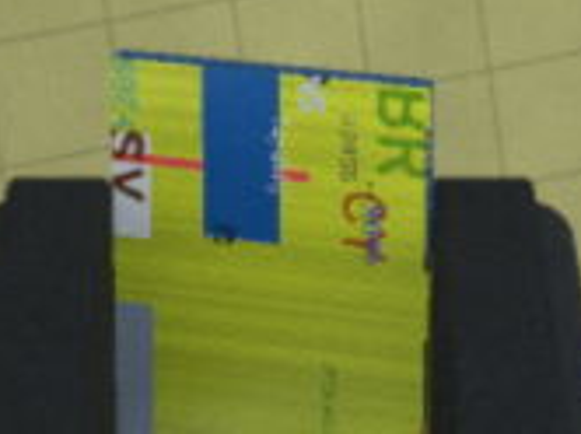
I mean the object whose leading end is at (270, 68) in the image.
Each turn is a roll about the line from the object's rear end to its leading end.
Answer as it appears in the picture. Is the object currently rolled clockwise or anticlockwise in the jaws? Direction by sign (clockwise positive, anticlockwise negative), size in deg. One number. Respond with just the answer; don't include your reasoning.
+14
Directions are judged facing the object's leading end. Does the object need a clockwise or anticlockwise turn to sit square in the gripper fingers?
Anticlockwise
